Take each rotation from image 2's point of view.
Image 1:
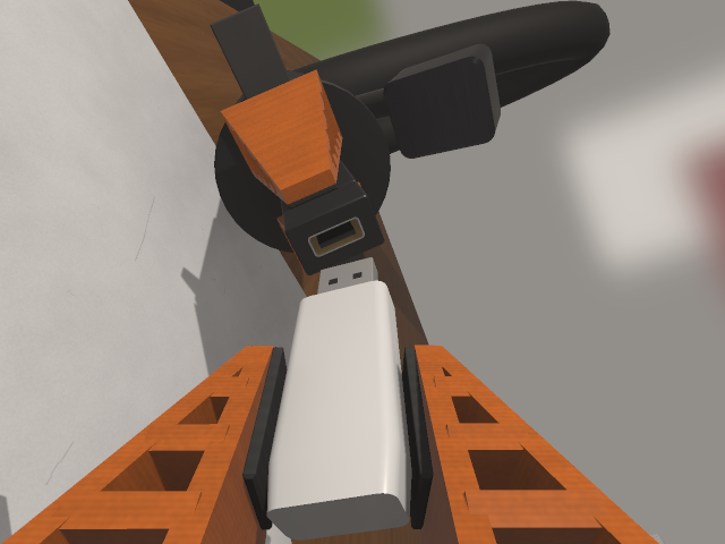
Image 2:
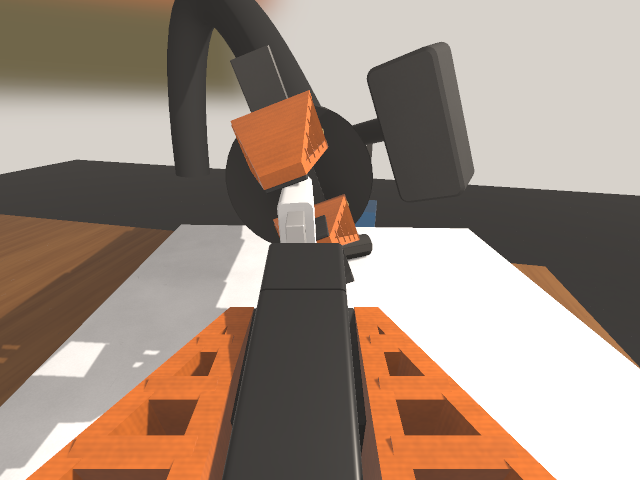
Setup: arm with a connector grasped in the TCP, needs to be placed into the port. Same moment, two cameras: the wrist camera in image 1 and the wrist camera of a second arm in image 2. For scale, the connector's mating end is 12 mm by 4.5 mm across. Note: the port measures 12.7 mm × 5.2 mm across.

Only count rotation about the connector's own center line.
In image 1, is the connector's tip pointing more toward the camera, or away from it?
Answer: Away

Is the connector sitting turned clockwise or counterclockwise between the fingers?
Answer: Clockwise

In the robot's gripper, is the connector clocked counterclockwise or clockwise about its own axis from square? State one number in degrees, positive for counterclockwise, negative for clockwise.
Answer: -17
